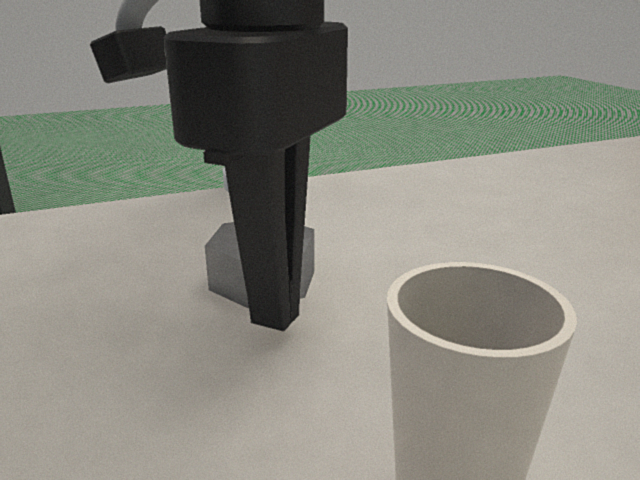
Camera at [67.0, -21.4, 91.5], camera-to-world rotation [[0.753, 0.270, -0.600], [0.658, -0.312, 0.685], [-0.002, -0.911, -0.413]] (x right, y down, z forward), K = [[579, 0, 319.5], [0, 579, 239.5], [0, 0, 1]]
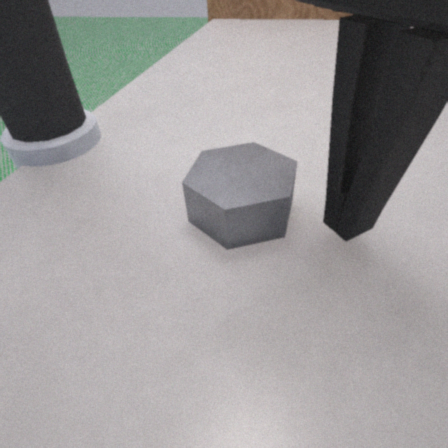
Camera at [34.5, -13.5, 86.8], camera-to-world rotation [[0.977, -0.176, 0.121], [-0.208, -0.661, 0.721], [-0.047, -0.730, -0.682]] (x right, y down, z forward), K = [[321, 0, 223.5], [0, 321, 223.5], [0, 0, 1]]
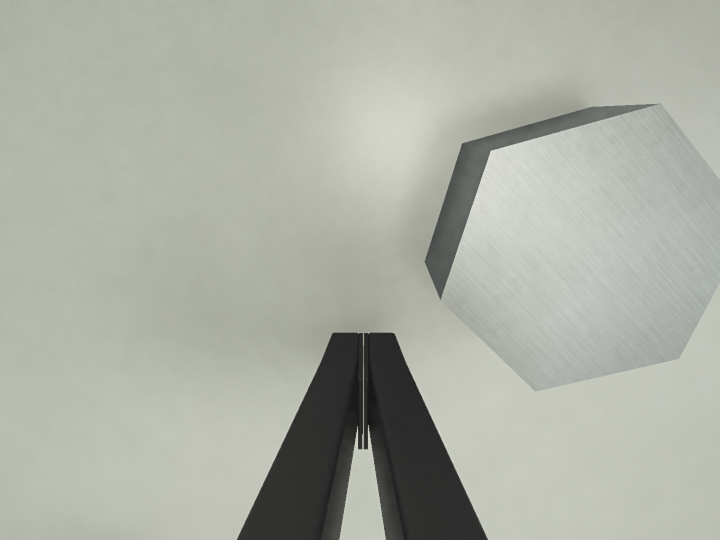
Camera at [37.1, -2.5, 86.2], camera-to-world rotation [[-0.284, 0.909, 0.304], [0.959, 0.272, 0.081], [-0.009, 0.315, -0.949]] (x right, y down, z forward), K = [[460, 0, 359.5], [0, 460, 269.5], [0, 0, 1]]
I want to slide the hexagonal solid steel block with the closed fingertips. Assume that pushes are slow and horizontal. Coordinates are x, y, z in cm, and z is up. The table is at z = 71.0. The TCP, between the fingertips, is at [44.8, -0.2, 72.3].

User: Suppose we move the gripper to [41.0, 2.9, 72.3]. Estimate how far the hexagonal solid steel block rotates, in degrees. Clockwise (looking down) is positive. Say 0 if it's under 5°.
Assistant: 0

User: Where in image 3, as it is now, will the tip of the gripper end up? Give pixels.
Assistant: [489, 287]
